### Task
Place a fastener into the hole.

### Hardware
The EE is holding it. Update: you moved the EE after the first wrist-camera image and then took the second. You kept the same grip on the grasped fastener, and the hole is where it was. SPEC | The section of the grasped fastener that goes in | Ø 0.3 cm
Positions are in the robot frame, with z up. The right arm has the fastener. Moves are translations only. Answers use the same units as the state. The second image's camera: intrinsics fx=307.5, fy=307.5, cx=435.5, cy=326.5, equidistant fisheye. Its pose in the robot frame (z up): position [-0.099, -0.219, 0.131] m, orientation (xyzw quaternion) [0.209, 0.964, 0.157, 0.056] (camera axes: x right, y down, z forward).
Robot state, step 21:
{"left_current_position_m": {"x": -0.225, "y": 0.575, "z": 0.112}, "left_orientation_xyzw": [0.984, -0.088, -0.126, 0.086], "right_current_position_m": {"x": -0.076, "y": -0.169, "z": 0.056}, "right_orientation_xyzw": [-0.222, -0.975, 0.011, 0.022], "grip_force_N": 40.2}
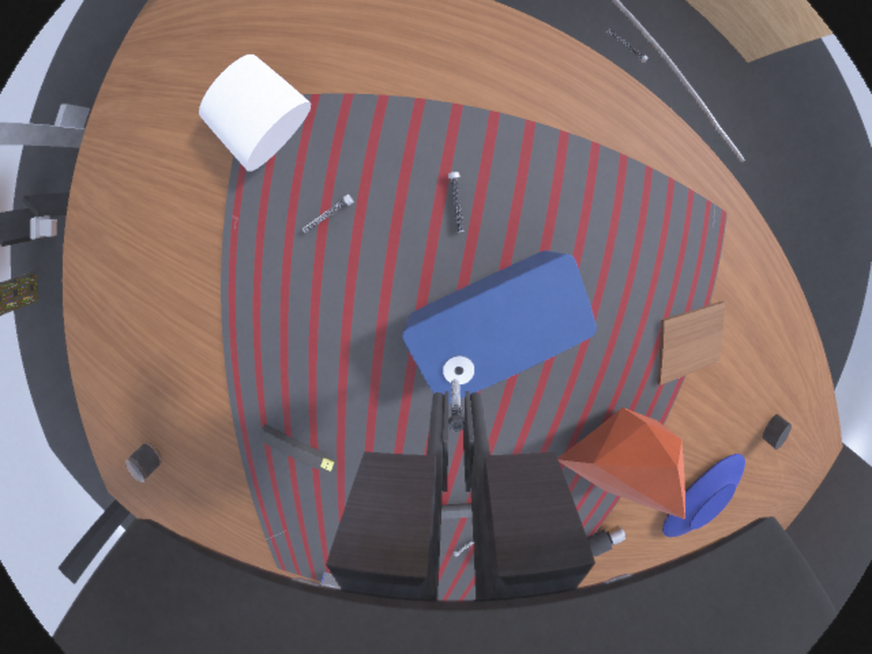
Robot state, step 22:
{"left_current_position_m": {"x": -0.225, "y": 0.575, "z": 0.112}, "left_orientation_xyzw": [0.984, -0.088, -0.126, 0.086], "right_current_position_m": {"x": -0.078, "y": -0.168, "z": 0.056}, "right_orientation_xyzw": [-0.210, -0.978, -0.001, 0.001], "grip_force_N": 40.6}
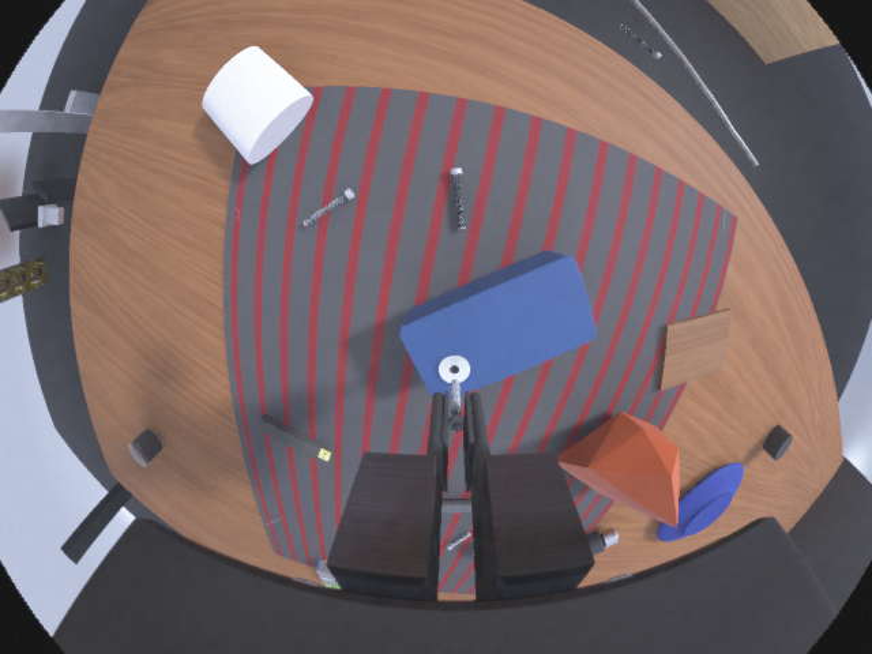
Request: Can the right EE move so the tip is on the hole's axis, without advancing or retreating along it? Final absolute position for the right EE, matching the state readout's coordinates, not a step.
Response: {"x": -0.078, "y": -0.168, "z": 0.056}

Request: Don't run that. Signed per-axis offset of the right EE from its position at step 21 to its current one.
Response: {"x": -0.002, "y": 0.001, "z": 0.000}

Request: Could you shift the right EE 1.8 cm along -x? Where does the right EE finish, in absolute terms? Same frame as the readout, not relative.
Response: {"x": -0.096, "y": -0.168, "z": 0.056}
